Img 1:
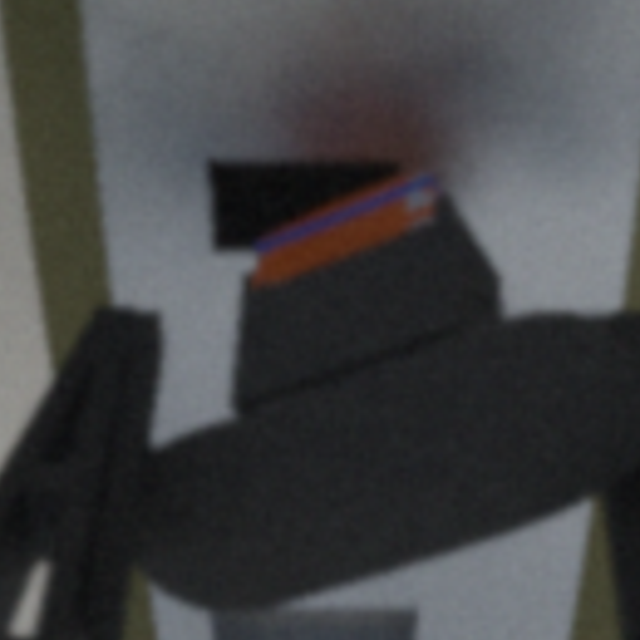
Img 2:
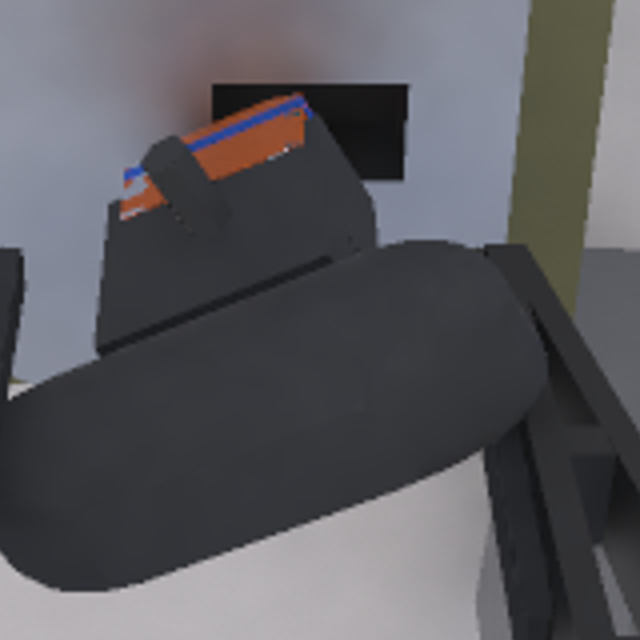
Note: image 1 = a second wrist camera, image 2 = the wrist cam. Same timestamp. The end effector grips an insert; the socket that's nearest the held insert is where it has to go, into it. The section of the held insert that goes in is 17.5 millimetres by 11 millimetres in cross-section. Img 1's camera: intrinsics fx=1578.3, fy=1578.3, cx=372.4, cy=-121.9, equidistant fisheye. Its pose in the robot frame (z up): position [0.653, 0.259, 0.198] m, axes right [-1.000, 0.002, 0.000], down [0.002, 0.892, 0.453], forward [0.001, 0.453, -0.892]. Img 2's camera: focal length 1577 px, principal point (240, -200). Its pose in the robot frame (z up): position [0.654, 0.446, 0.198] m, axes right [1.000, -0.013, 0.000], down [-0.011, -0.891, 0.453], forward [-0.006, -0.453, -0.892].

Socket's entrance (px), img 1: (304, 208)
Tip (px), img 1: (371, 212)
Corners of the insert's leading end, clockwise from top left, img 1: (321, 209), (396, 178), (421, 215), (346, 245)
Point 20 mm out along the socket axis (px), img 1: (295, 356)
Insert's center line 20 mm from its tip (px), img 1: (371, 361)
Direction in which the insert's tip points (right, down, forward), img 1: [0.00, -0.45, 0.89]
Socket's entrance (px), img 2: (309, 133)
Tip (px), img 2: (241, 136)
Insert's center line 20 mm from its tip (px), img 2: (241, 295)
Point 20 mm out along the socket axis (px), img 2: (319, 292)
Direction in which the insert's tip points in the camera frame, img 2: [0.00, -0.45, 0.89]
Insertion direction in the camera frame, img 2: [0.00, -0.45, 0.89]
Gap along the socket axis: 0.0004 m
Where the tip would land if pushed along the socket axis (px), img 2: (241, 133)
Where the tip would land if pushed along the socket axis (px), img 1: (371, 209)

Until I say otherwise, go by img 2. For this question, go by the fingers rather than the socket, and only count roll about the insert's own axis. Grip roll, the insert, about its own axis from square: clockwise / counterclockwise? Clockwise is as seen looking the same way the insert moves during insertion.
Counterclockwise

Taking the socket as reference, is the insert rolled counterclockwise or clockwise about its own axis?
Counterclockwise

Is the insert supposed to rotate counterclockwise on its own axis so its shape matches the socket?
No

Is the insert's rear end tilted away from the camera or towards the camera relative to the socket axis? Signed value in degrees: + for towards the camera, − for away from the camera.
0
